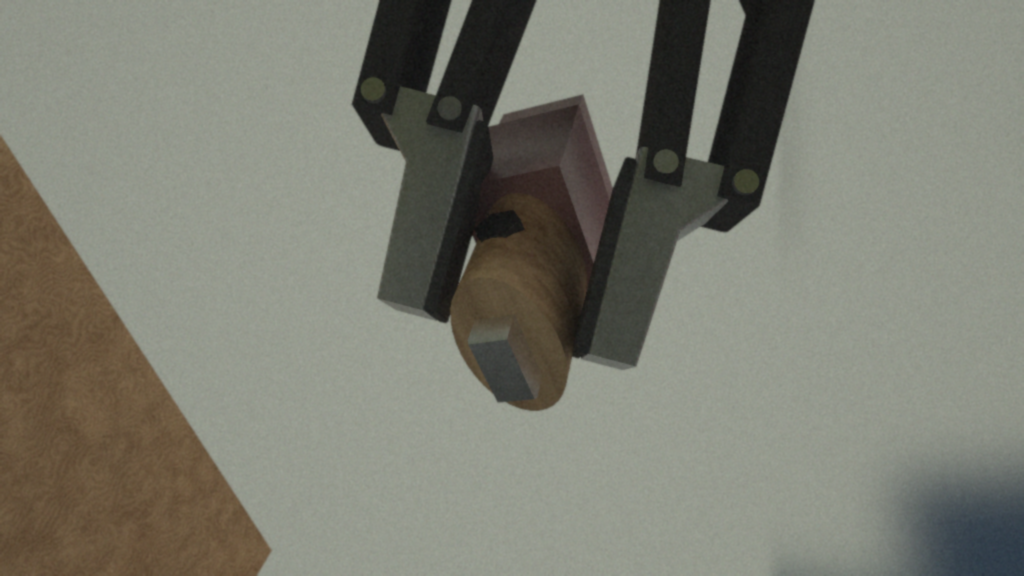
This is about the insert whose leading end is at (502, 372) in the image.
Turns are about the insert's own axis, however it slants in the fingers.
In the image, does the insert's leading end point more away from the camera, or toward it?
toward
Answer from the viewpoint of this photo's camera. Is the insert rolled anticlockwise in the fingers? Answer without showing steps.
yes
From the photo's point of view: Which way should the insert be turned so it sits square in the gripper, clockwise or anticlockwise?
clockwise
